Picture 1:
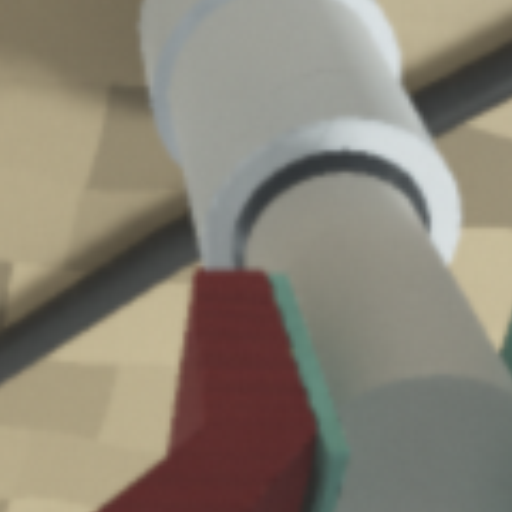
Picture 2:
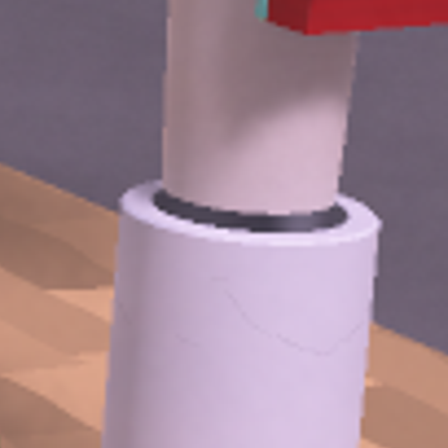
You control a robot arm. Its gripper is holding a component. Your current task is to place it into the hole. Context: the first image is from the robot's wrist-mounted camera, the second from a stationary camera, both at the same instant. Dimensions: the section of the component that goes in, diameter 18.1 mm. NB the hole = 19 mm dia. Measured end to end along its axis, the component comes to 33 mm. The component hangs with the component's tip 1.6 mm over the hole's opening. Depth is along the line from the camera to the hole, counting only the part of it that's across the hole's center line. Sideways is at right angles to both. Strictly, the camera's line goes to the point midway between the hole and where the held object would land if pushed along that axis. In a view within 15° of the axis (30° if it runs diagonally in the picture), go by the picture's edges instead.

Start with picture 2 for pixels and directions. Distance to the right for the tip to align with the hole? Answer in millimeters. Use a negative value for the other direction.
0

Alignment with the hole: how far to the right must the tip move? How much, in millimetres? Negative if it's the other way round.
0
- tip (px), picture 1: (333, 252)
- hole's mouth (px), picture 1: (330, 239)
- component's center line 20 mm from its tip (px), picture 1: (379, 378)
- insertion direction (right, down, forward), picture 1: [-0.02, -0.59, 0.81]
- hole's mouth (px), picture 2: (250, 207)
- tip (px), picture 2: (248, 192)
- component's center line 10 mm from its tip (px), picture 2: (257, 91)
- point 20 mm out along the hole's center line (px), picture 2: (267, 4)
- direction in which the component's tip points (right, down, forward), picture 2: [-0.06, 0.98, 0.21]
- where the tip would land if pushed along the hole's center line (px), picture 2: (246, 207)
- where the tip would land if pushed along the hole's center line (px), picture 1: (330, 243)
